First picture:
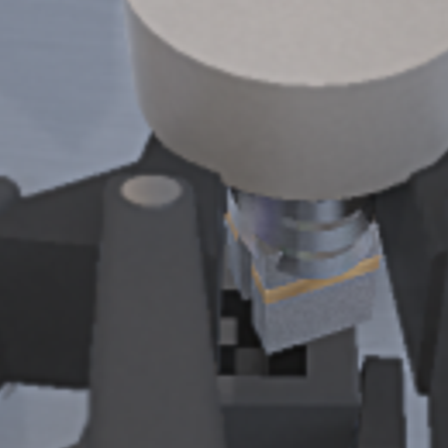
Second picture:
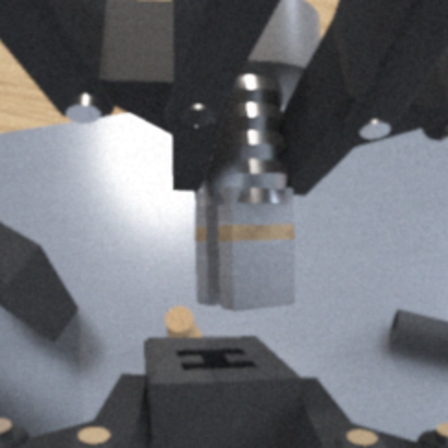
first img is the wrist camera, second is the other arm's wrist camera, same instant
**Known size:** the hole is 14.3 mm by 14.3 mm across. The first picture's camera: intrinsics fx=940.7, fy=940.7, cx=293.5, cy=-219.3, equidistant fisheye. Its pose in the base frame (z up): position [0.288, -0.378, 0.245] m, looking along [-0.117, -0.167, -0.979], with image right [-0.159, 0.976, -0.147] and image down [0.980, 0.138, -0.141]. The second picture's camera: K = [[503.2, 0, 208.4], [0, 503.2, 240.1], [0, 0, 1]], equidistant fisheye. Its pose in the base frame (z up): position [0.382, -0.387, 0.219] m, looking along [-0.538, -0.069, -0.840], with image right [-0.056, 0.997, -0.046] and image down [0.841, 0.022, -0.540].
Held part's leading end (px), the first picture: (299, 298)
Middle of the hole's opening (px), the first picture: (253, 332)
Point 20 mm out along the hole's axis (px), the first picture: (255, 257)
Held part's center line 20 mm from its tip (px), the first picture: (301, 204)
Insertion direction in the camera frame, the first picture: [-0.04, 0.88, 0.47]
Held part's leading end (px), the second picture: (245, 304)
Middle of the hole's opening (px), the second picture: (214, 358)
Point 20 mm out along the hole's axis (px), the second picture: (216, 258)
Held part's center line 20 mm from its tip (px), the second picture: (242, 201)
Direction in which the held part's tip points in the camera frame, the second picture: [0.02, 1.00, 0.01]
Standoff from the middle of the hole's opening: 11.0 mm
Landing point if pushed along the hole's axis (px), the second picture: (243, 358)
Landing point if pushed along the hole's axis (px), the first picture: (295, 336)
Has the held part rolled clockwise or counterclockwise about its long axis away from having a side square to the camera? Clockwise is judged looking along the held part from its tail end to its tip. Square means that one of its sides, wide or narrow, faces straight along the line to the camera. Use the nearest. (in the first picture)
Counterclockwise
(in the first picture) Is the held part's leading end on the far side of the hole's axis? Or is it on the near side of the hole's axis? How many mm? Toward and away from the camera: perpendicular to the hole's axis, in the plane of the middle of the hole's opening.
Near side, 0.3 mm
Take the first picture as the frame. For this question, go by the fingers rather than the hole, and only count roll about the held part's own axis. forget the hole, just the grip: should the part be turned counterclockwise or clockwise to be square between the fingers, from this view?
clockwise
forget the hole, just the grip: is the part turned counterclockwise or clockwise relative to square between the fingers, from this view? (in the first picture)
counterclockwise
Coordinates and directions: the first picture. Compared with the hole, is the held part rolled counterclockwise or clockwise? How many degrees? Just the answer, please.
Counterclockwise, 20.1°
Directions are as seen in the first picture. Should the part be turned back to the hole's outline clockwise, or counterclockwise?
clockwise
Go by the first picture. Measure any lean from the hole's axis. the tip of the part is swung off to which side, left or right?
right
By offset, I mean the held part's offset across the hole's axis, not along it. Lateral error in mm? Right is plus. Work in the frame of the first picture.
5.7 mm
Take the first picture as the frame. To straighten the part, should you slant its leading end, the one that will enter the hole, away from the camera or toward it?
away
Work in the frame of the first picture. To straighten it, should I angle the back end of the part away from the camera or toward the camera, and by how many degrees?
Toward the camera, 2.6 degrees
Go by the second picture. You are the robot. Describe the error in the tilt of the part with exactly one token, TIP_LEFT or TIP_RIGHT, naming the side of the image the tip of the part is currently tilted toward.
TIP_RIGHT
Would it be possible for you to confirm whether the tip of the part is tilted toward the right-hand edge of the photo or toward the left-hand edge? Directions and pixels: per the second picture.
It is tilted toward the right-hand edge.
